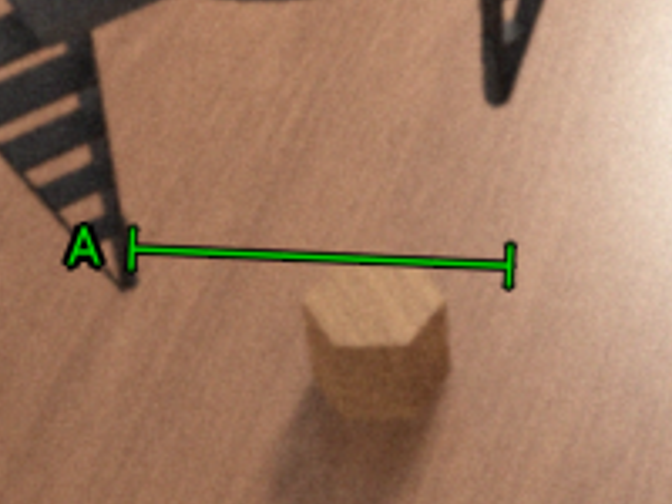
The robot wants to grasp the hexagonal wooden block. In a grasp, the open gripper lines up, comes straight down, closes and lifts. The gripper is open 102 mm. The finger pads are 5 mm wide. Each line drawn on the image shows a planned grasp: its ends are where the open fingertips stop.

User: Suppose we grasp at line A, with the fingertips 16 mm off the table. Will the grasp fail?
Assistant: Yes.
